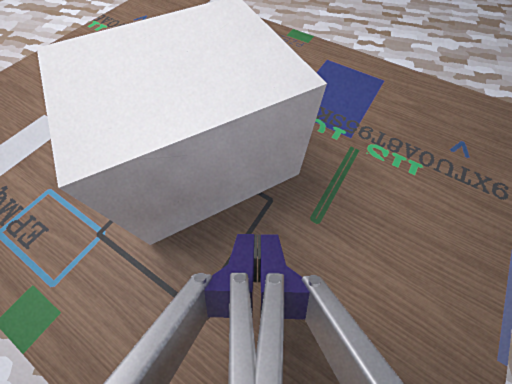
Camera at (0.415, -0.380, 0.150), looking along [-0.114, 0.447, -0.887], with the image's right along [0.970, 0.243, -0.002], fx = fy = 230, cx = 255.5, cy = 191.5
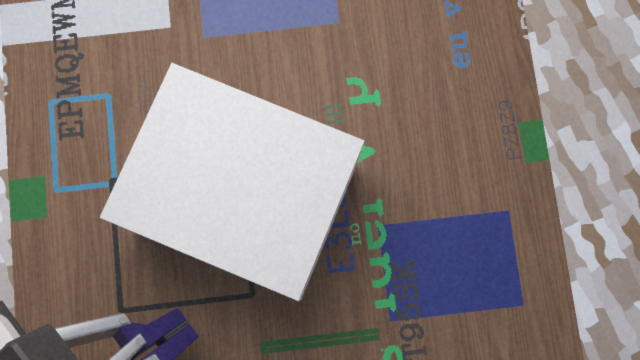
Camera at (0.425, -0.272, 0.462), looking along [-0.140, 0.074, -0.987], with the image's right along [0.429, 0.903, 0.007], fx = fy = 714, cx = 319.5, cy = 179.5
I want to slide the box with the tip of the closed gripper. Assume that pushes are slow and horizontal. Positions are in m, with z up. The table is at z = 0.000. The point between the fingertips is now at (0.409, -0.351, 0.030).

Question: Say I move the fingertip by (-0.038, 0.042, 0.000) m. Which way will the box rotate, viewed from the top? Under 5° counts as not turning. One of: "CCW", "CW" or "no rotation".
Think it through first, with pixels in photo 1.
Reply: The push goes from (257, 246) to (214, 165).
In photo 1, it goes mostly up.
The center of mass is at (192, 122). Projected to the push's height, it's at (196, 133).
The push's line passes through the center of mass.
Pushing up, through the center of mass, slides it with almost no turn.
Answer: no rotation

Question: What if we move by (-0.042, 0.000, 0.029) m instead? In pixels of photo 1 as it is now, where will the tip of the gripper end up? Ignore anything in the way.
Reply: (162, 205)

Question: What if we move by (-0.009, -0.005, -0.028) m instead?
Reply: (241, 262)

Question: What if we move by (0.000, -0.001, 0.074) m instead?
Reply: (257, 171)
